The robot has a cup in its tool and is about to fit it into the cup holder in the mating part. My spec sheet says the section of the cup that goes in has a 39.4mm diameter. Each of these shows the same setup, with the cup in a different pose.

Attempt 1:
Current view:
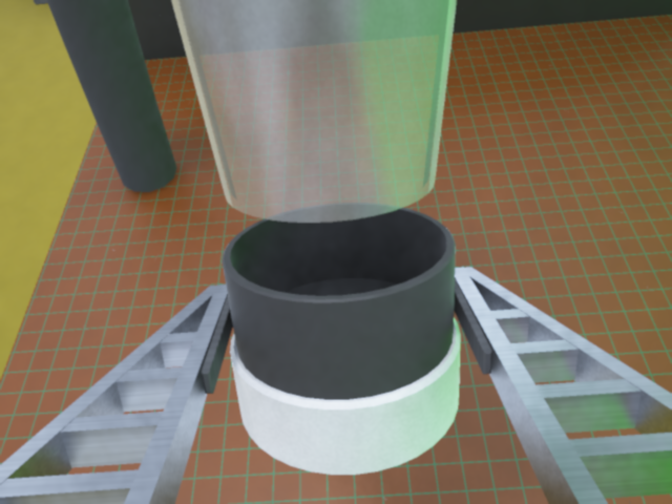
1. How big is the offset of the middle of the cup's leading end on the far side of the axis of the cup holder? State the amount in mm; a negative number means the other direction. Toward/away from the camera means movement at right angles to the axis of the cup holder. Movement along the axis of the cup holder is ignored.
-1.5
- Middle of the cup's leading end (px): (329, 182)

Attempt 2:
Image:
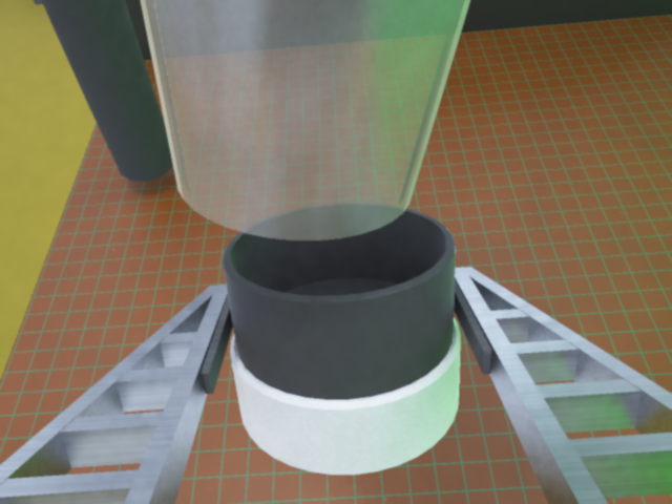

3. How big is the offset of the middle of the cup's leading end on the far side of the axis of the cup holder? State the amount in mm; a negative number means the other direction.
-11.5
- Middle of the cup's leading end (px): (296, 178)

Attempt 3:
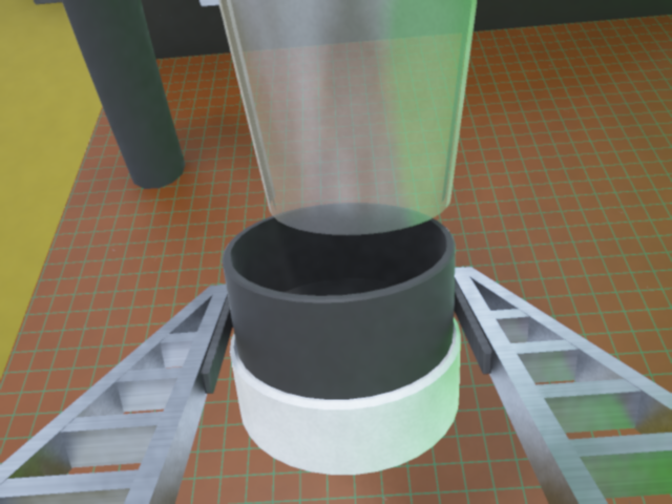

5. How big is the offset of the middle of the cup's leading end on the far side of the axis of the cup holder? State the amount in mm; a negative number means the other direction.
12.7
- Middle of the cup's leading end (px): (359, 198)

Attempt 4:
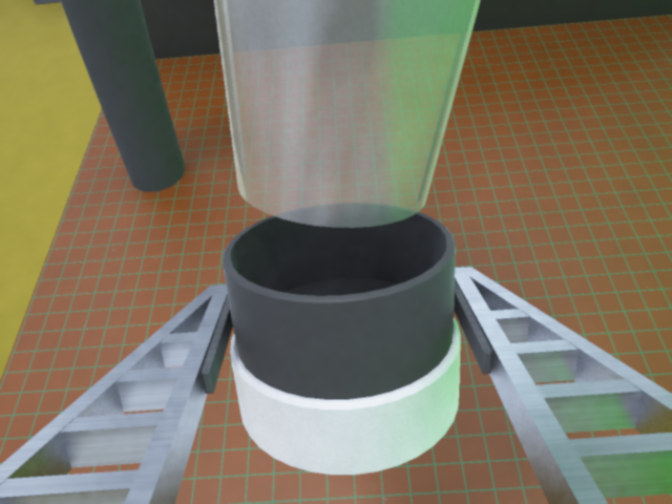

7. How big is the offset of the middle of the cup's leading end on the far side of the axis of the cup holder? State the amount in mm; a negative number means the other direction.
9.3
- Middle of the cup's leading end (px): (332, 187)

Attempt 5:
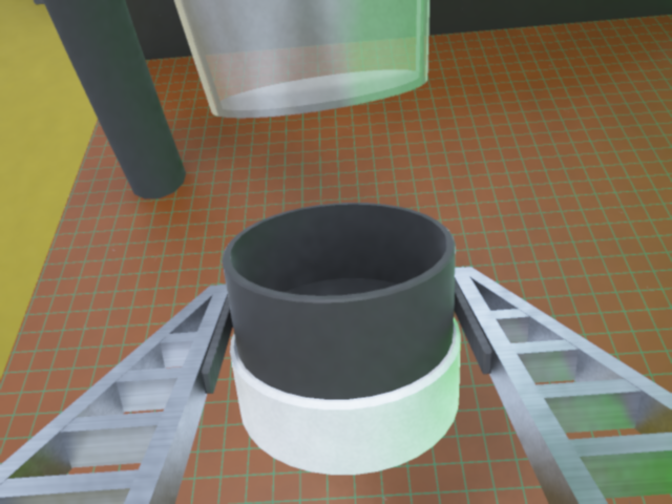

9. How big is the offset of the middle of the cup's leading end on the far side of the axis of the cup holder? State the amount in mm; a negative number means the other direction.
1.9
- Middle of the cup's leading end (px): (318, 93)

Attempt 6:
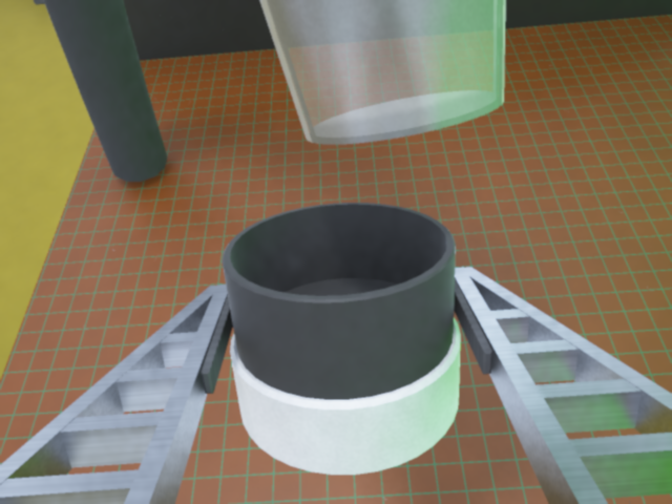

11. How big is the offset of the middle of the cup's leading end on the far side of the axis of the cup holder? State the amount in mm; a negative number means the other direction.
10.3
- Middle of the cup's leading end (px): (401, 117)
